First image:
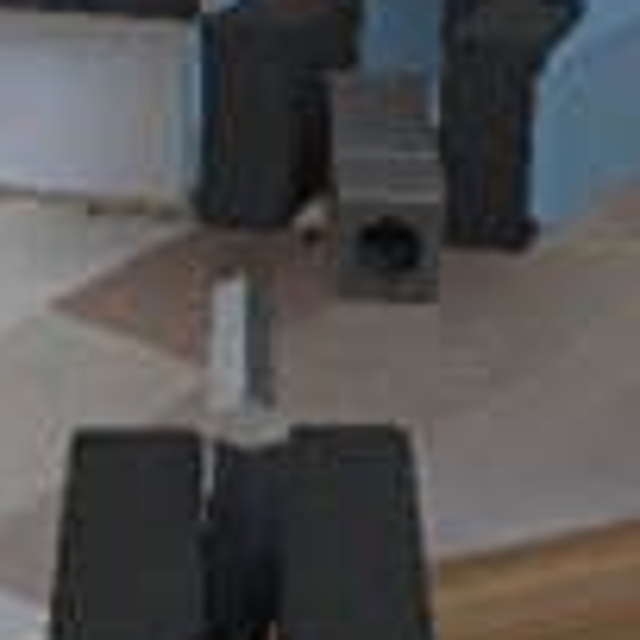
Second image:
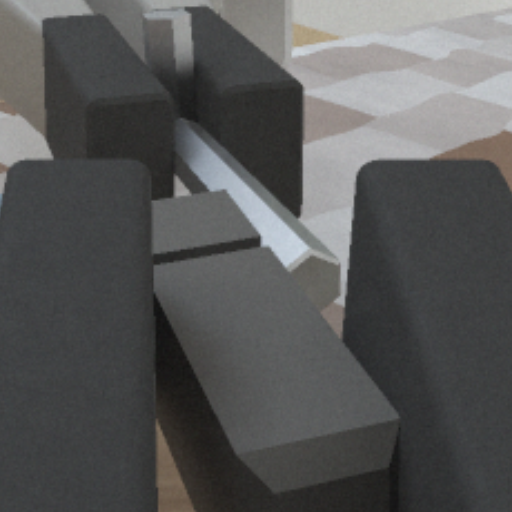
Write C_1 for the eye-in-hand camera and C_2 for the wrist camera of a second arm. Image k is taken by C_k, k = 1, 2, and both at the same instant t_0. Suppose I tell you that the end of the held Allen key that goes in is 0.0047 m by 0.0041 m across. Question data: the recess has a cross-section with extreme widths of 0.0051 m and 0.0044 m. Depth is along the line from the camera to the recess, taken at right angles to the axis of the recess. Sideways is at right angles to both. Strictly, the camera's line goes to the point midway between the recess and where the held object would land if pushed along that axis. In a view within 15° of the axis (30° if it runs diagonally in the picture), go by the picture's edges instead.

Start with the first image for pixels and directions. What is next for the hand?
Tilt the held Allen key's back end 5° towards the camera, pivoting on its tip. Shift the held Allen key 9.9 mm right and 2.9 mm towards the camera. Then guide it straight in.

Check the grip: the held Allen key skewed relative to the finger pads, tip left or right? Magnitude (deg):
0°

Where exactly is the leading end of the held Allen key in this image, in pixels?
[242, 303]

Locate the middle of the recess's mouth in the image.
[388, 251]

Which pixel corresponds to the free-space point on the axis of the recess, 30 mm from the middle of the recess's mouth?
[414, 469]

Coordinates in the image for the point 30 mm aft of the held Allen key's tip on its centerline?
[239, 565]

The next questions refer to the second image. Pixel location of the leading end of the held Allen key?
[313, 284]

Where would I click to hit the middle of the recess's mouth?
[170, 254]

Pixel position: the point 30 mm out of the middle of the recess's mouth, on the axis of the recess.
[78, 93]

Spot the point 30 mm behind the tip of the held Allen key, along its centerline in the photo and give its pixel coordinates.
[185, 145]

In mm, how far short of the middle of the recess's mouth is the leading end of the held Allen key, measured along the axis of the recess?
0.3 mm

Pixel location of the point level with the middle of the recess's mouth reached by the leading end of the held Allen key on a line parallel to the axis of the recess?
[315, 287]

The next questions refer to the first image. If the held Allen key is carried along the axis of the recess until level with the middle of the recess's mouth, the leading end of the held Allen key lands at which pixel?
[242, 301]
